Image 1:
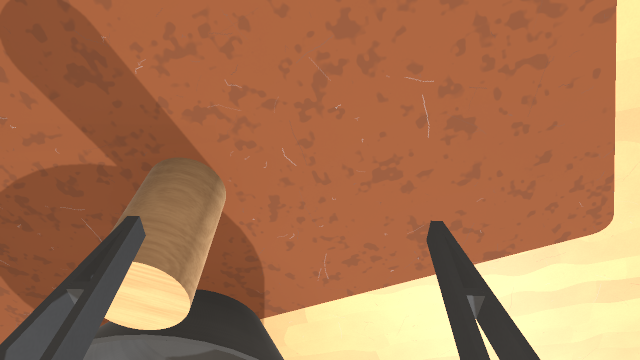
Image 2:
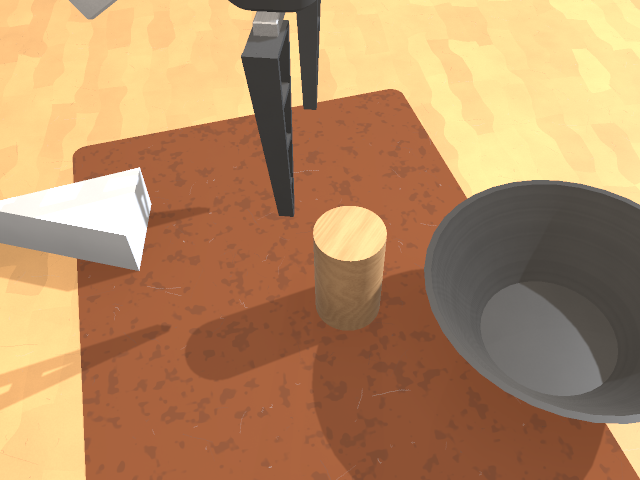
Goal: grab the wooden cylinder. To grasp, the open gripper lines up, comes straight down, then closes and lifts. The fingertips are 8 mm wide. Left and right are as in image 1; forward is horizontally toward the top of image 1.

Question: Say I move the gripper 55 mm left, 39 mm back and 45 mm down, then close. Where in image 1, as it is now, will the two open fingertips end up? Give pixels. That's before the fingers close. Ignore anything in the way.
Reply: (80, 223) and (270, 226)

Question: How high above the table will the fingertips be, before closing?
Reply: 18 mm

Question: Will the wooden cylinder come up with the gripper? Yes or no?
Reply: Yes

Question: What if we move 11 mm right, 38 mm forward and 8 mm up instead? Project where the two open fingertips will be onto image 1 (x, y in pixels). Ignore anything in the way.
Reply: (136, 122) and (512, 128)

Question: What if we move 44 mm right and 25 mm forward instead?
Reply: (286, 154) and (613, 160)
